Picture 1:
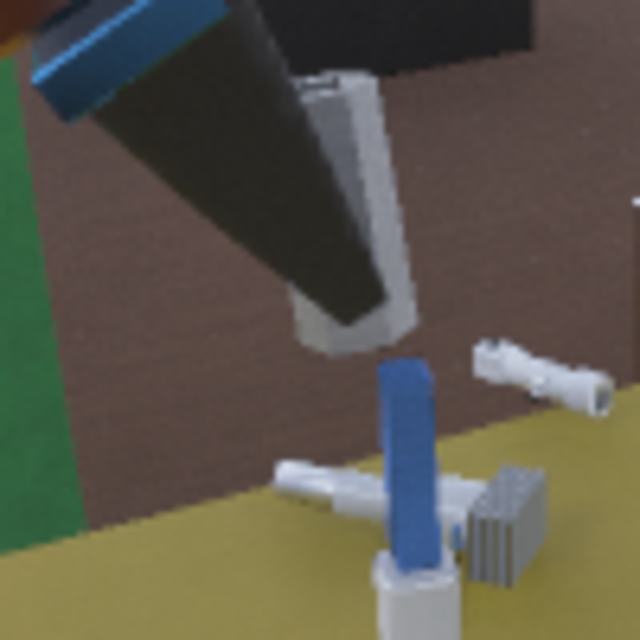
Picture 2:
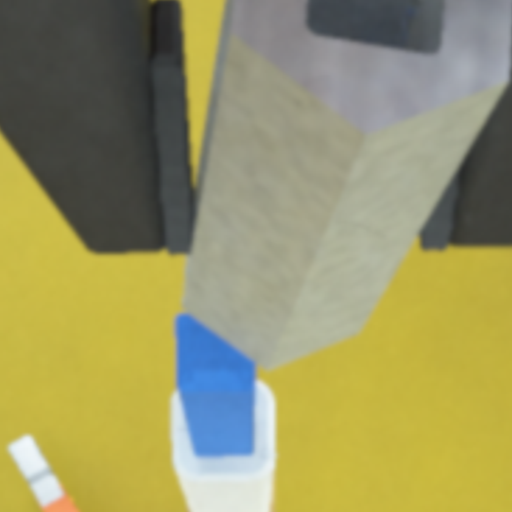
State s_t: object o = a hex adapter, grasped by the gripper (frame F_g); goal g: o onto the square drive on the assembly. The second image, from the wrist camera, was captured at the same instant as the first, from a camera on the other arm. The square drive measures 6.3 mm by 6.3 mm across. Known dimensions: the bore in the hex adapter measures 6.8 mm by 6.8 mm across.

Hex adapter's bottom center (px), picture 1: x=359, y=334
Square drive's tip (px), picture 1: x=404, y=365
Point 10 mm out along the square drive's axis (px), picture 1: x=399, y=296
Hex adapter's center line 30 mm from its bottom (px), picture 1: x=319, y=116
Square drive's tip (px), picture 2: x=215, y=347
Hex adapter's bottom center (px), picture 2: x=274, y=272
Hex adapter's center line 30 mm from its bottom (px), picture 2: x=360, y=29
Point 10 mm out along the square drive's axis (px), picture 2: x=211, y=308
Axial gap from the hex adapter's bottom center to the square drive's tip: 3.0 mm
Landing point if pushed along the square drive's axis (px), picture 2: x=274, y=285
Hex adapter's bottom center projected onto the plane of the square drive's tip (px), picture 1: x=361, y=355
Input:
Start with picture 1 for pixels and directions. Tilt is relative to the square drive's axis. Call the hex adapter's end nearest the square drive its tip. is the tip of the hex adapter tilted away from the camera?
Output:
no
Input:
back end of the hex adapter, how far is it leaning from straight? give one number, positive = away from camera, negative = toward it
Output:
+6.5°
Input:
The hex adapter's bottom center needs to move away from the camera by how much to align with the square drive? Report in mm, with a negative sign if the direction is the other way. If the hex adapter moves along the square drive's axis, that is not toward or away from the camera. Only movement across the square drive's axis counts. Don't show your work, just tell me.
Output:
-3.9
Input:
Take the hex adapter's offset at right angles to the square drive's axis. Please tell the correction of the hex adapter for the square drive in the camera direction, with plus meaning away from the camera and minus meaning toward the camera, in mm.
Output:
-3.9 mm
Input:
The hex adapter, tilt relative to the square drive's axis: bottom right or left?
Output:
Right
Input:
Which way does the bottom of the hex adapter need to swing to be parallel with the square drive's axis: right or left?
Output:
Left
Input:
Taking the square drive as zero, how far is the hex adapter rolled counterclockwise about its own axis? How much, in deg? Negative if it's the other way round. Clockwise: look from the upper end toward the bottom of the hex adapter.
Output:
-6.6
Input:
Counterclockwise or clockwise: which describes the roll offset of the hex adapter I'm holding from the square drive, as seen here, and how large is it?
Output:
Clockwise, 6.6°.
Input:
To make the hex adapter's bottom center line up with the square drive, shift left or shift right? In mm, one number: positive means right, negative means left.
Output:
5.6
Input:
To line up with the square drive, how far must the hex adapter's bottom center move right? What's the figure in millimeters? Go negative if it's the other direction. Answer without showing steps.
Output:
5.6
